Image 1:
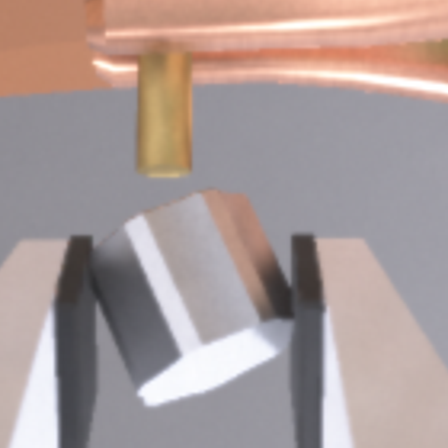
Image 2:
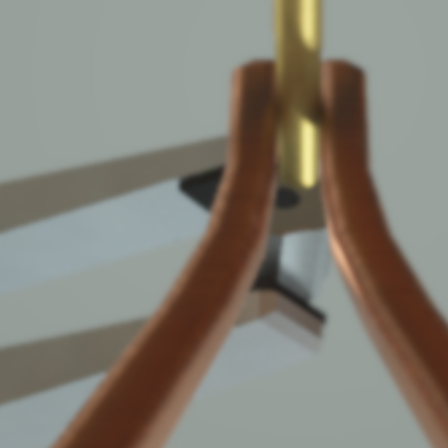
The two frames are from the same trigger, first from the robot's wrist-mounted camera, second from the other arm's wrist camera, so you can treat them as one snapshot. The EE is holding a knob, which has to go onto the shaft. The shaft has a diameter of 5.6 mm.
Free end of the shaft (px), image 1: (163, 171)
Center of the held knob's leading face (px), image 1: (163, 233)
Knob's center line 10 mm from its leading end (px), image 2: (274, 248)
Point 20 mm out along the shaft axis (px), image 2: (299, 237)
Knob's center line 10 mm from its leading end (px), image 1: (204, 322)
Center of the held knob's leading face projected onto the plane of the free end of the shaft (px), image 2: (280, 172)

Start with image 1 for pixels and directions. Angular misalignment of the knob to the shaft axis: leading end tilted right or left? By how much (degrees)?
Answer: Left, 24 deg
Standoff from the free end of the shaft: 6.9 mm
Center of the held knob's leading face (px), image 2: (281, 197)
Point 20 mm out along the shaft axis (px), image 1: (163, 368)
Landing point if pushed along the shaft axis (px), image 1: (163, 165)

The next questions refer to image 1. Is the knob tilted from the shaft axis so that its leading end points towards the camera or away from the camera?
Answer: Away

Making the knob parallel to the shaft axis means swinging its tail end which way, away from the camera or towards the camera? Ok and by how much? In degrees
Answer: Away, 8 deg

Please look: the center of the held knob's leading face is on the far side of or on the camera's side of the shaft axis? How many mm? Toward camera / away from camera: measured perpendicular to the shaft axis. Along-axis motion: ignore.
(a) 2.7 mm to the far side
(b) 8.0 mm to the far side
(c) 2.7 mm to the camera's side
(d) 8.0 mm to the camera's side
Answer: c

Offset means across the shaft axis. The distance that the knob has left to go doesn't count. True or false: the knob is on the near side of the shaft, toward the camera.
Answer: True
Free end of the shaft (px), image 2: (299, 172)
